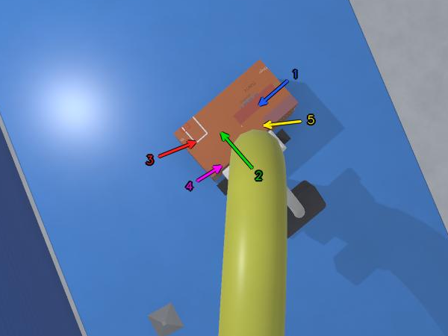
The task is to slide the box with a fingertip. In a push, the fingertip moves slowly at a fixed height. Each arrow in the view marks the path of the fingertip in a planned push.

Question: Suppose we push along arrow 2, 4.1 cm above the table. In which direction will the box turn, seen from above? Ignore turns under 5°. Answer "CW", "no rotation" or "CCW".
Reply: CW
